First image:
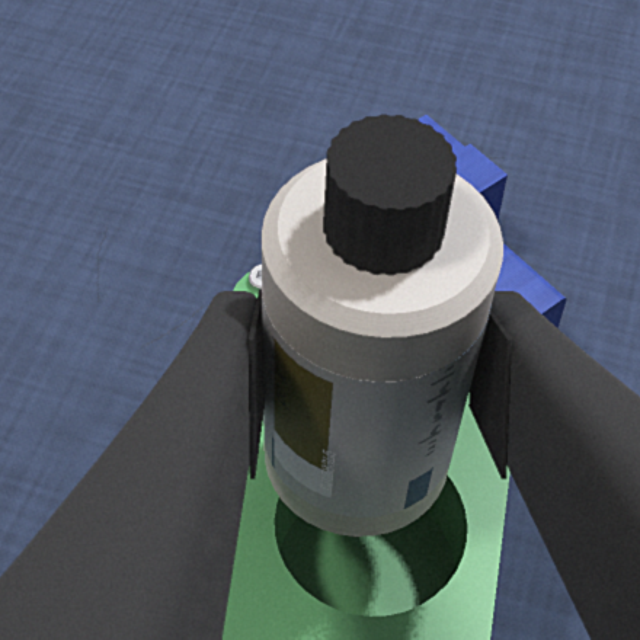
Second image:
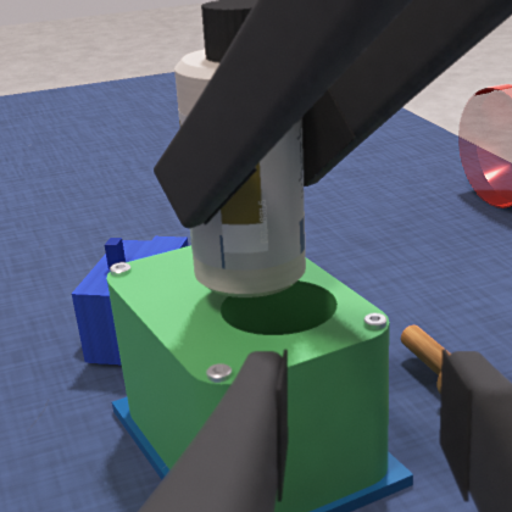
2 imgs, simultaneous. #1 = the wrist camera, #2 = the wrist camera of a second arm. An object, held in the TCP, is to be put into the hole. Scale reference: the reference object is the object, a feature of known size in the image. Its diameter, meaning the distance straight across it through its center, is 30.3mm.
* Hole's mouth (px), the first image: (370, 522)
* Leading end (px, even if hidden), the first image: (356, 456)
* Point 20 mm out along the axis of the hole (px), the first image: (376, 465)
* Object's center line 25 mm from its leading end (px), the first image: (366, 373)
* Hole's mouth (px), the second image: (278, 306)
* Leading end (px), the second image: (250, 276)
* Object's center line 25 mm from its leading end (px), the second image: (245, 188)
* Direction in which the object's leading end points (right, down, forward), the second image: [0.02, 0.87, 0.49]
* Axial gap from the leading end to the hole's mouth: 7.1 mm
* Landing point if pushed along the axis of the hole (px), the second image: (252, 299)
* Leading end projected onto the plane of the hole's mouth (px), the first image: (354, 476)
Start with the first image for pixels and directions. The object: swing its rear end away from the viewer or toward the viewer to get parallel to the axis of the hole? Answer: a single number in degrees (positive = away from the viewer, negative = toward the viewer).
-1
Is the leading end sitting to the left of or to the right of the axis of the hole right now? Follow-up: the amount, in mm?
3.3 mm left
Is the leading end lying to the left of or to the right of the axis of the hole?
Left
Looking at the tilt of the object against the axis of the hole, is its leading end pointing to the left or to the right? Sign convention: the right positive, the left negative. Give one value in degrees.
-1
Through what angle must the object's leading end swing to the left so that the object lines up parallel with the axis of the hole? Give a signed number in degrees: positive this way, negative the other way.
-1
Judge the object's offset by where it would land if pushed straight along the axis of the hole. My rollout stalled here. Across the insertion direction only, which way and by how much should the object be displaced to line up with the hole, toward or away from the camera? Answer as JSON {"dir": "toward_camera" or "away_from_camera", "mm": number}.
{"dir": "toward_camera", "mm": 8.1}
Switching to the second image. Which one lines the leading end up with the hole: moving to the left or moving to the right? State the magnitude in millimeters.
7.1 mm right
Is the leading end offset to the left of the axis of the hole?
Yes
